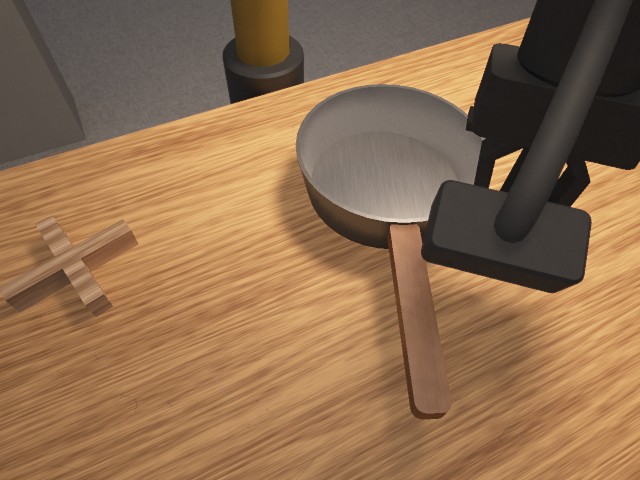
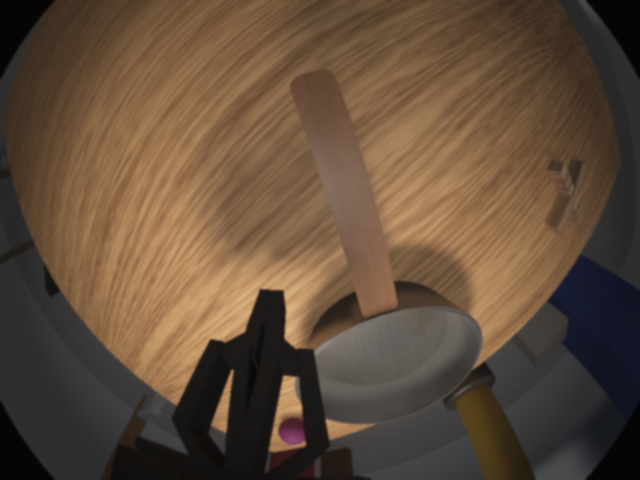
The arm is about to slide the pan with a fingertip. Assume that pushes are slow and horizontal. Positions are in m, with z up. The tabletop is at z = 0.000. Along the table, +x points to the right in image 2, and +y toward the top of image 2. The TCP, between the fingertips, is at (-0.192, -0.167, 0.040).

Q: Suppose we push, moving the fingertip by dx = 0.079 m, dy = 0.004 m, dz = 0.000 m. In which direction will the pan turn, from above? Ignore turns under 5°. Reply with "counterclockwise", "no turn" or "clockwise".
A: clockwise
